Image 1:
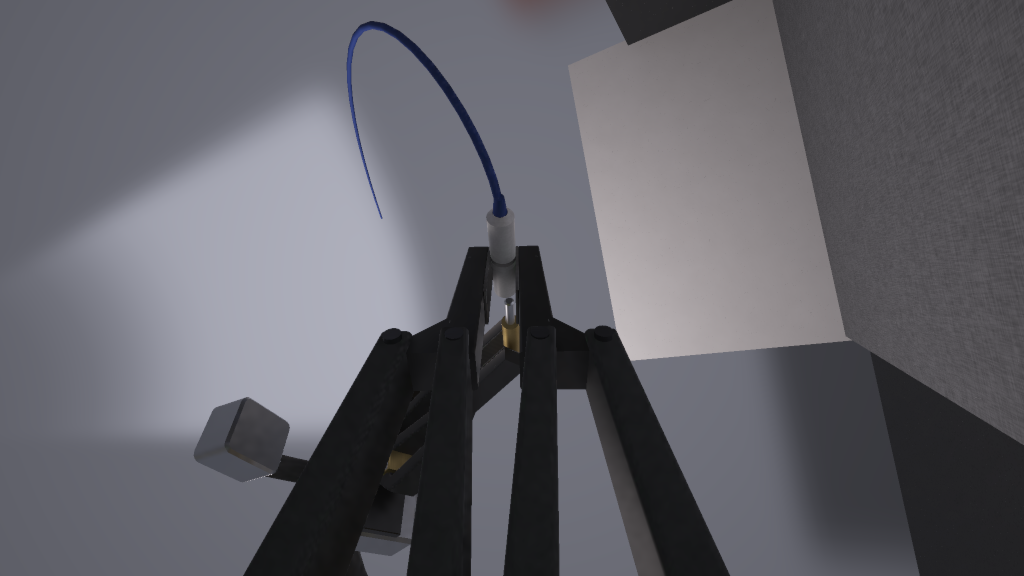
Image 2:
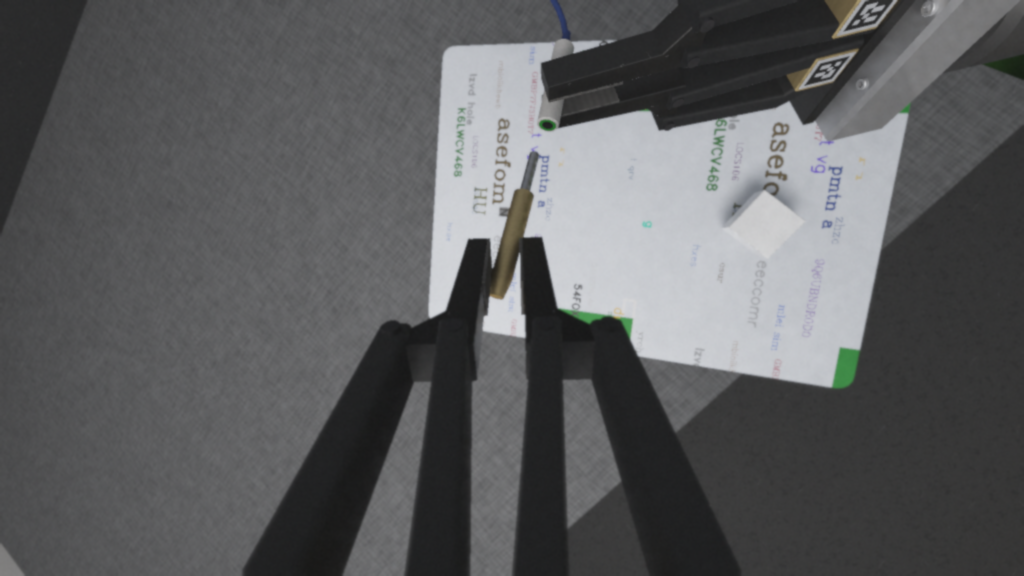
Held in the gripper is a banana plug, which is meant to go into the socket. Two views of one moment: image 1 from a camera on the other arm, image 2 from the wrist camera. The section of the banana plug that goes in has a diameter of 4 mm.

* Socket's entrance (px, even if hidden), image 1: (505, 288)
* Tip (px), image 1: (509, 300)
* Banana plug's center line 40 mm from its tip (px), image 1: (511, 342)
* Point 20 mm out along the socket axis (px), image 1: (507, 316)
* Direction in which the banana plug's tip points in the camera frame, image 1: [-0.03, -0.54, -0.84]
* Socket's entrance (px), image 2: (547, 125)
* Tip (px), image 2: (534, 153)
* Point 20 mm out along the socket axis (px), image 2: (538, 169)
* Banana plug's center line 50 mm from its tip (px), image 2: (502, 274)
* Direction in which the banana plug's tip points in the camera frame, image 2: [0.24, -0.92, 0.30]
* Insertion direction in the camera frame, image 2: [0.20, -0.93, 0.30]
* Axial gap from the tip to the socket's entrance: 12.5 mm
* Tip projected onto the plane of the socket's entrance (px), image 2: (540, 126)
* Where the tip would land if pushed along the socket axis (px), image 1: (507, 283)

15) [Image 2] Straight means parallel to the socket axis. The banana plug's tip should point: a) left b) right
a

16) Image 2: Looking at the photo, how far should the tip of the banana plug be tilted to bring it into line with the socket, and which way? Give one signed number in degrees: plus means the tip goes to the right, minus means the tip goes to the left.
-2°

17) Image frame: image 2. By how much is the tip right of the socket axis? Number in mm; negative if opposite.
-2.5

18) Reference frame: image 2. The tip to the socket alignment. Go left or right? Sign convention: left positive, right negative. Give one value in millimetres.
-2.5

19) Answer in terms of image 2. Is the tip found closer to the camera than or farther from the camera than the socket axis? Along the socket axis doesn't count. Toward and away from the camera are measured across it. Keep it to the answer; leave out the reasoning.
Farther

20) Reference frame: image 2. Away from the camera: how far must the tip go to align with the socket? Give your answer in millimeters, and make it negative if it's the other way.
-1.3

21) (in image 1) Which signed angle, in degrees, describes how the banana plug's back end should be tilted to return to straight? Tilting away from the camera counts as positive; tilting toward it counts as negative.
-2°

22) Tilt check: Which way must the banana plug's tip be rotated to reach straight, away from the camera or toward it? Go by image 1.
The tip must be rotated 2° away from the camera.
